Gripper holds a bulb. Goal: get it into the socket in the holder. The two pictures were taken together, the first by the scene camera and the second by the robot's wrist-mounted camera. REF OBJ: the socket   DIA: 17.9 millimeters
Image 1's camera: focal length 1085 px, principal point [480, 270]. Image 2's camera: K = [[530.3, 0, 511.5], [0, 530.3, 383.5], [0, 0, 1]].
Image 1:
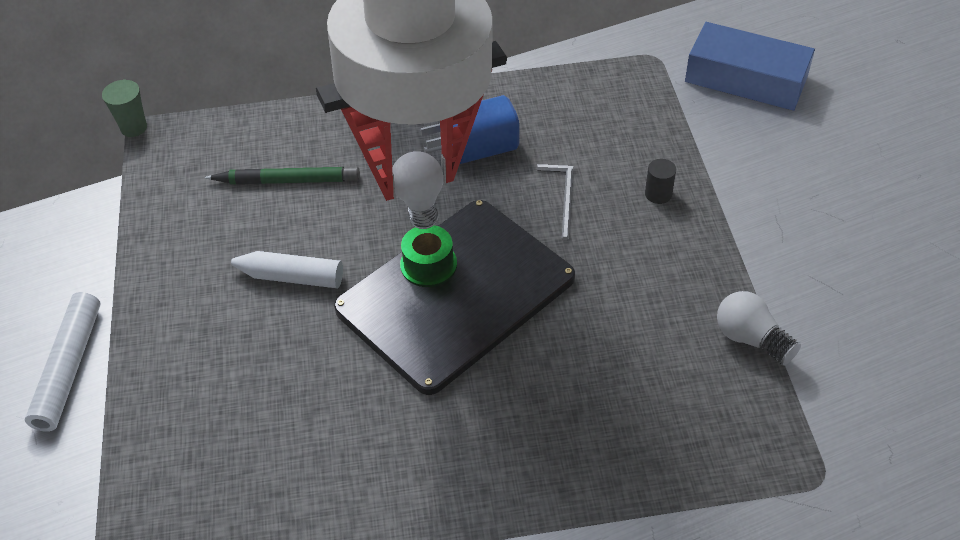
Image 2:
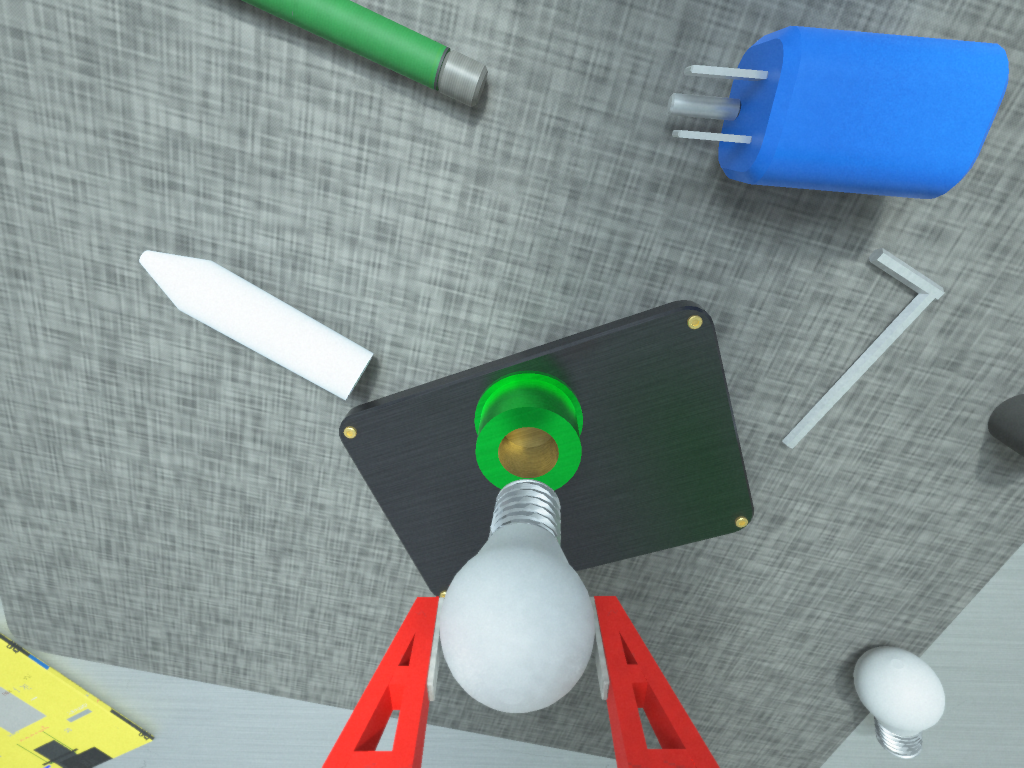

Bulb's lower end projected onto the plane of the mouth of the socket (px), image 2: [528, 453]
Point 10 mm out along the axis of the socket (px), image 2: [528, 473]

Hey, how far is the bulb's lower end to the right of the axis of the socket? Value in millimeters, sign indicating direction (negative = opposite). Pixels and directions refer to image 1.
0.1
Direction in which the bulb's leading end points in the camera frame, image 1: [0.08, 0.61, 0.79]
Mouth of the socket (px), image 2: [528, 453]
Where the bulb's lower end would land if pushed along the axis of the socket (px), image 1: [426, 244]
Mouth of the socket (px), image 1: [426, 244]
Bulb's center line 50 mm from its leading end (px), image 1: [413, 160]

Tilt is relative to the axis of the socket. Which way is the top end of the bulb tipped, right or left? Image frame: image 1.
It's tipped left.

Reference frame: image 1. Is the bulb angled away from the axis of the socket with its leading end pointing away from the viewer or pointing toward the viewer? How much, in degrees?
Away, 1 deg
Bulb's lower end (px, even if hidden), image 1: [424, 219]
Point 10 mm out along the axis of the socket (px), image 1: [425, 233]
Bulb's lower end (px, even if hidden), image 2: [528, 504]
